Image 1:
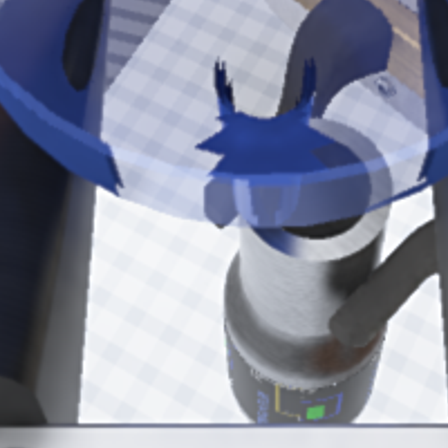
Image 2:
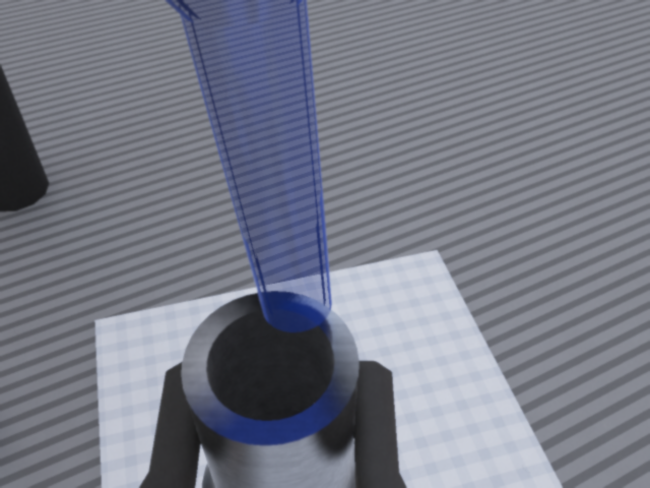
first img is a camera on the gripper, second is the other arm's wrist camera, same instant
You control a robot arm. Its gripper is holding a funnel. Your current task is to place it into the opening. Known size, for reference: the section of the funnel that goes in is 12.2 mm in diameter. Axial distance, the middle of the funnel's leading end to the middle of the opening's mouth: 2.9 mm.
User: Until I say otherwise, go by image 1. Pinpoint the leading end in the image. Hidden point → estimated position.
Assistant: (266, 194)

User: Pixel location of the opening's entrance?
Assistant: (315, 186)

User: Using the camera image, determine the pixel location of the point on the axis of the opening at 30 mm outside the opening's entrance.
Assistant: (323, 83)

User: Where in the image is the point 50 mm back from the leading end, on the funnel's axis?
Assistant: (265, 52)

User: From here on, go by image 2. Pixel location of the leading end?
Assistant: (297, 305)

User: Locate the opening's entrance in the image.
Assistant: (270, 361)

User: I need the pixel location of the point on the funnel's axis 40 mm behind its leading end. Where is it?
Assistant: (248, 35)

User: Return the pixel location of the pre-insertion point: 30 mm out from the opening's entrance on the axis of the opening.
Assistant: (252, 206)

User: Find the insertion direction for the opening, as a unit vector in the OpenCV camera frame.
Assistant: [0.00, 0.66, 0.75]

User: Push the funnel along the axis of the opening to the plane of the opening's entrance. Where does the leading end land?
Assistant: (298, 317)

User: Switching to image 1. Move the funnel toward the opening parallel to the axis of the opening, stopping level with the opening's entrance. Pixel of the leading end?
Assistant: (266, 203)

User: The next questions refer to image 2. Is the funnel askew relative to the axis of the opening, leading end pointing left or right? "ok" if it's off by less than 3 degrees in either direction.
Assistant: right

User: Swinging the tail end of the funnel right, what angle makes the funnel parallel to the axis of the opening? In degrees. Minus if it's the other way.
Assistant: 5

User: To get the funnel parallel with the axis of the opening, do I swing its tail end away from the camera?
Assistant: no

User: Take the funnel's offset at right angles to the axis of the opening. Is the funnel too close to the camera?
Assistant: No.

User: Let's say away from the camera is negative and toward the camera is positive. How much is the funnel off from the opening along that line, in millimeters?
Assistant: -6.9 mm

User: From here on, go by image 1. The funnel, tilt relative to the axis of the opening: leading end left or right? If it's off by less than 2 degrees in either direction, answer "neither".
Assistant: neither
